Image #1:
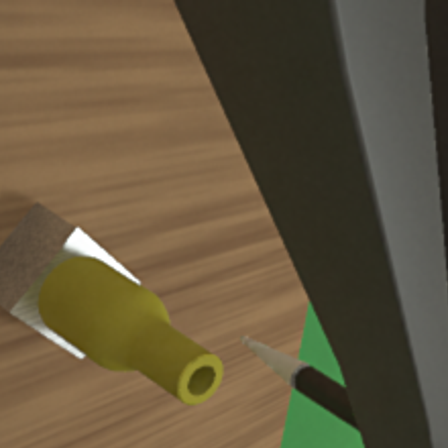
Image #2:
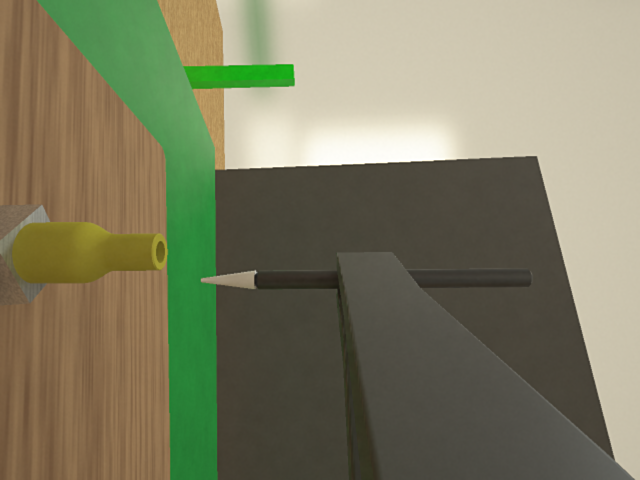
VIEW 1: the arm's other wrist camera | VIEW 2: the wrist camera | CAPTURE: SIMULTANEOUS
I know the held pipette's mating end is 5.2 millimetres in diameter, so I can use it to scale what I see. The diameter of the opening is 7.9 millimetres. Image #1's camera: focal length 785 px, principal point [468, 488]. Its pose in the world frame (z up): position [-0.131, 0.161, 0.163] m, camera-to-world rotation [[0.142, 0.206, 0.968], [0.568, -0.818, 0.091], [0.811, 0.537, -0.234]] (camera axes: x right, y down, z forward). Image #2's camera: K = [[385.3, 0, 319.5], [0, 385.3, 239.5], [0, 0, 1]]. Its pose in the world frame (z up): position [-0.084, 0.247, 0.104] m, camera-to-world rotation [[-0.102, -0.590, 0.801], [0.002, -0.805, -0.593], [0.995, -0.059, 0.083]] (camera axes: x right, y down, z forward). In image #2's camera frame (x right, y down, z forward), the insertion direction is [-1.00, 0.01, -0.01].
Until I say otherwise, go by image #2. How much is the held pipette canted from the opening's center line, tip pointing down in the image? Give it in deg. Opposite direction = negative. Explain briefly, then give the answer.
Tip at [201, 280]
50 mm back along its center line: [378, 278]
If it were straight, that would be at [378, 278]
The difference has a component of 0.0 px down in the image
At about 3.54 px/mm, that's 0.0 / 3.54 = 0.0 mm
Its tail end leans asin(0.0 / 50) = 0° that way
So: 0
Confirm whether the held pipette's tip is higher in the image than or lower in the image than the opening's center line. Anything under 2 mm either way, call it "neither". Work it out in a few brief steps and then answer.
Tip at [201, 280], opening at [160, 252]
Gap along the axis ≈ 22.6 mm
Pushed straight in, it lands at [121, 280]
Its miss has a component of 28.3 px down in the image
Scale that way ≈ 3.15 px/mm
Offset = 28.3 / 3.15 = 9.0 mm
So: lower
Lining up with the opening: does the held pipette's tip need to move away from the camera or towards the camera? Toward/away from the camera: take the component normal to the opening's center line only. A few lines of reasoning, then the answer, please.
Image #2: tip at [201, 280], opening at [160, 252]
Image #1: tip at [241, 338], opening at [201, 380]
Let g be the gap along the axis, d the offset away from image #2's camera, and s the offset downward in image #2
s ≈ 9.0 mm
In image #2 it looks 10.7 mm out along the axis: 0.93 g + 0.37 d - 0.01 s = 10.7
In image #1 it looks -10.8 mm across the axis (down is positive): 0.65 d + 0.76 s = -10.8
Solving: g = 22.4 mm, d = -27.1 mm
So: away
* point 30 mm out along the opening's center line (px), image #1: [297, 446]
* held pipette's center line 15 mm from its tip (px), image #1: [299, 375]
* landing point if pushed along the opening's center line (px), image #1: [161, 286]
